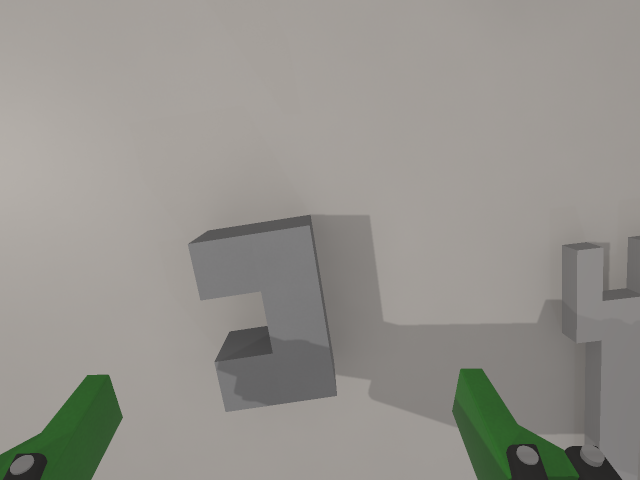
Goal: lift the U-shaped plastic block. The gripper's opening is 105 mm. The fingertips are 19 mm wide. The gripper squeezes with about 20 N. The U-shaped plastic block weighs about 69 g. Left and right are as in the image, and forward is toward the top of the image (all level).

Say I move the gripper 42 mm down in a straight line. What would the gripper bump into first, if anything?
Nothing
